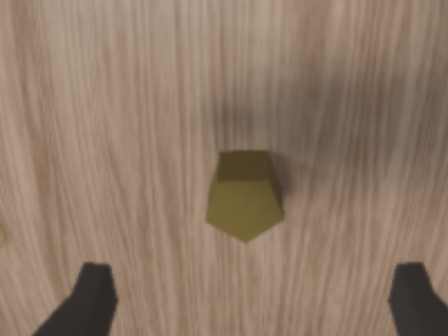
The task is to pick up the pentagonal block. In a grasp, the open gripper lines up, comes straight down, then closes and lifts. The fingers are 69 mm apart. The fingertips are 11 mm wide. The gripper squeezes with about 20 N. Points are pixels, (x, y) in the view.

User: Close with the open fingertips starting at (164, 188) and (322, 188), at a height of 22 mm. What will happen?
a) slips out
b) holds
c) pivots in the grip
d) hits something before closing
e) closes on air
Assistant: b
